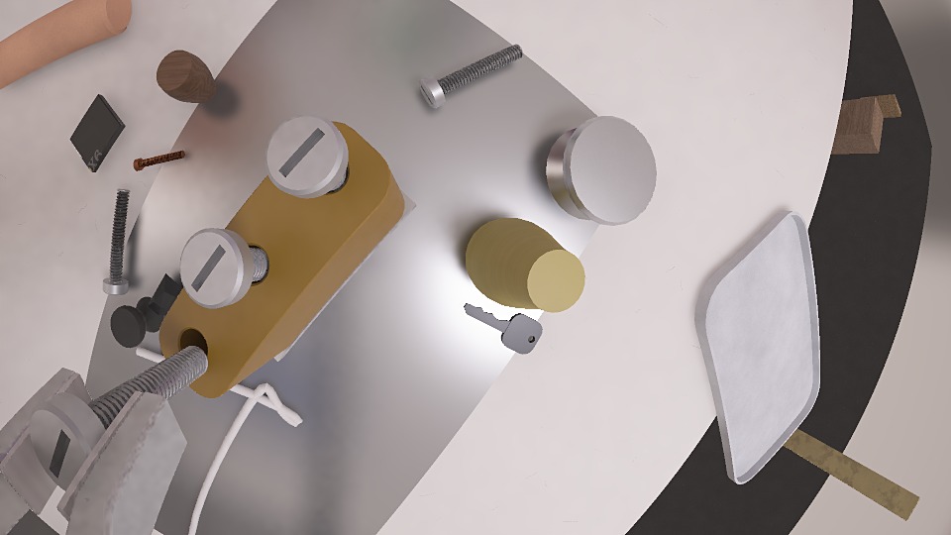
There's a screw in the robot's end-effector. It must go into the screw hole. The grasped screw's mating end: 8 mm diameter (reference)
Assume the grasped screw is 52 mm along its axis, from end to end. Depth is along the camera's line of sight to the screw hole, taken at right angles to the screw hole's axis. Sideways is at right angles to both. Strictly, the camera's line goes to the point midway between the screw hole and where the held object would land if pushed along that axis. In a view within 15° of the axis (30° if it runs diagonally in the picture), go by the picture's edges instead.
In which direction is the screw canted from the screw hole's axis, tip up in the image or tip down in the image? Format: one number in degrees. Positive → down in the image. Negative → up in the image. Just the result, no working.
-3

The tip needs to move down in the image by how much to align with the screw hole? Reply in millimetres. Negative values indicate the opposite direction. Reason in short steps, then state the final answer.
Tip at (195, 360), screw hole at (192, 346)
Gap along the axis ≈ 1.8 mm
Pushed straight in, it lands at (199, 358)
Its miss has a component of 13.5 px down in the image
Scale that way ≈ 3.99 px/mm
Offset = 13.5 / 3.99 = 3.4 mm
Answer: -3.4

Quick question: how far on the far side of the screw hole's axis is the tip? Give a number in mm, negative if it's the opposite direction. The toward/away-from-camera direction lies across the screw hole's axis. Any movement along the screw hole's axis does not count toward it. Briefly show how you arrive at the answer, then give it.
Tip at (195, 360), screw hole at (192, 346)
Gap along the axis ≈ 1.8 mm
Pushed straight in, it lands at (199, 358)
Its miss has a component of 1.2 px towards the camera
Scale that way ≈ 2.9 px/mm
Offset = 1.2 / 2.9 = 0.4 mm
Answer: -0.4

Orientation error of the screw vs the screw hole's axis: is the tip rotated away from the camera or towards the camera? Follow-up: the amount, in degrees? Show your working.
Tip at (195, 360)
50 mm back along its center line: (67, 448)
If it were straight, that would be at (46, 438)
The difference has a component of 13.3 px towards the camera
At about 2.66 px/mm, that's 13.3 / 2.66 = 5.0 mm
Its rear end leans asin(5.0 / 50) = 6° that way, so its tip points away from the camera
Answer: 6° away
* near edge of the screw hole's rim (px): (204, 340)
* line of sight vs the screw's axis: 32°
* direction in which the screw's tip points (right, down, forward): [-0.23, -0.06, 0.97]
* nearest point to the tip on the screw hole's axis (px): (188, 348)
